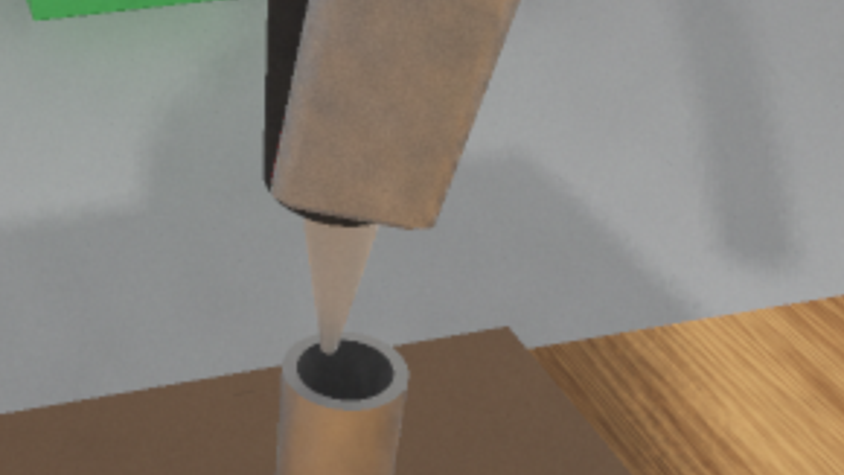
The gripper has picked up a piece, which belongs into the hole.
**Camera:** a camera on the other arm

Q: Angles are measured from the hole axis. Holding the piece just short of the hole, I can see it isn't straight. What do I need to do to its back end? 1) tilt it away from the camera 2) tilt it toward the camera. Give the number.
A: 1
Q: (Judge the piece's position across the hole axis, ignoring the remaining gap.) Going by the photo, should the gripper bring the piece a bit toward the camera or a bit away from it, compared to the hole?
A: A bit toward the camera, 4 mm.
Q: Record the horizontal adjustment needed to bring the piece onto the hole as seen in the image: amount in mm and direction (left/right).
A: 2 mm right
